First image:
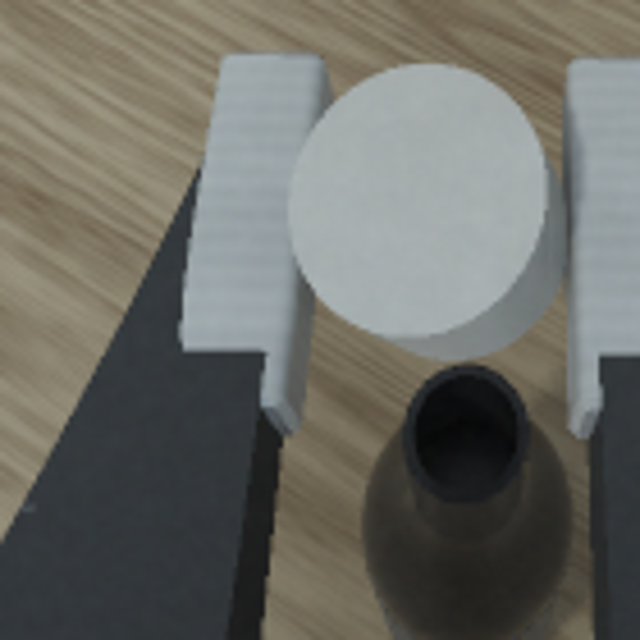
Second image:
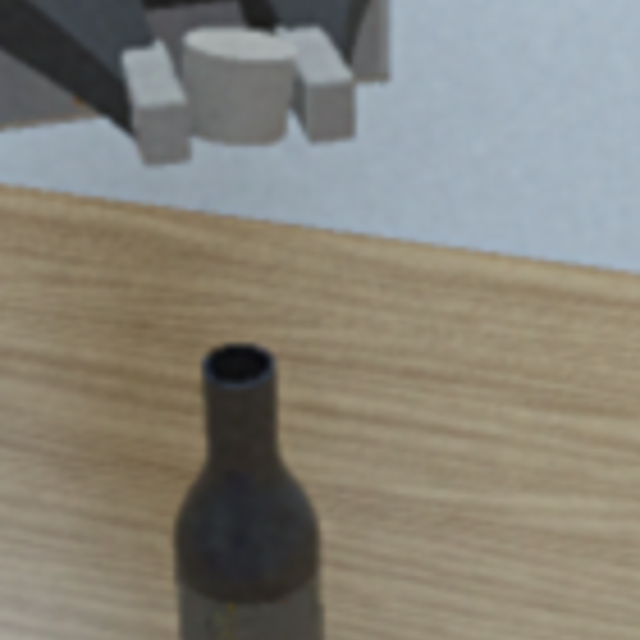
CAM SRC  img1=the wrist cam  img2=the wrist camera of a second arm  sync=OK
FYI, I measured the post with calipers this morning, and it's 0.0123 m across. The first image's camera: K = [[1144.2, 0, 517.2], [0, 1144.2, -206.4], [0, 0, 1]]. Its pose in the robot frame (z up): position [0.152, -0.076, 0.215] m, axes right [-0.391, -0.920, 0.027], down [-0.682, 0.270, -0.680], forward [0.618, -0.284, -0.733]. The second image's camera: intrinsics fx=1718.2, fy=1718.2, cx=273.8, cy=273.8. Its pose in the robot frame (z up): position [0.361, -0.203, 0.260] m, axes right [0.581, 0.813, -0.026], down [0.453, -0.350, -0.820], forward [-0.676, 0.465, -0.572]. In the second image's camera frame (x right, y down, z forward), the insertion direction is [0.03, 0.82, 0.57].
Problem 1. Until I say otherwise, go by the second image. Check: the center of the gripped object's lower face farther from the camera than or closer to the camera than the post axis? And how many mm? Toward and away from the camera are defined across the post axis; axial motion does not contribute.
1 mm closer
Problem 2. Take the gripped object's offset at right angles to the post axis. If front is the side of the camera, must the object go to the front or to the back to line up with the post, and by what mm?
To the back, 1 mm.
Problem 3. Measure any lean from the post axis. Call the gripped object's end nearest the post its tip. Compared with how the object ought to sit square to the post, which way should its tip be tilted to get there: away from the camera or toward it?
Away from the camera
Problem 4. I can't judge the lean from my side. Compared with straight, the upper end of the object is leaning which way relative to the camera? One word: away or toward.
away
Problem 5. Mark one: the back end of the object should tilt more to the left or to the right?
left
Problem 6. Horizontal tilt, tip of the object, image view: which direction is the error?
Left
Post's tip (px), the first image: [466, 431]
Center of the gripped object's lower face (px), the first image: [458, 234]
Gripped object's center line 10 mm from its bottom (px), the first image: [425, 202]
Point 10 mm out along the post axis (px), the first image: [465, 401]
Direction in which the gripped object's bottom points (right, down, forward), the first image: [0.15, 0.52, 0.84]
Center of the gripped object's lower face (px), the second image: [232, 130]
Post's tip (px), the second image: [238, 364]
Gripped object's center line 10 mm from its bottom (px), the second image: [239, 62]
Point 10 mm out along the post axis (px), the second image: [236, 313]
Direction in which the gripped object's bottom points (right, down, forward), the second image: [-0.11, 0.92, 0.37]
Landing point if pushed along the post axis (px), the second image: [243, 369]
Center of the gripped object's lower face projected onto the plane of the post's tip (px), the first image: [462, 413]
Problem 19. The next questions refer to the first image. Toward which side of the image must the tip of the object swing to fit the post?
Left
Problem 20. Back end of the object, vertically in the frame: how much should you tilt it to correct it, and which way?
11°, up
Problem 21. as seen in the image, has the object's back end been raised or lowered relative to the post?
it's been lowered.
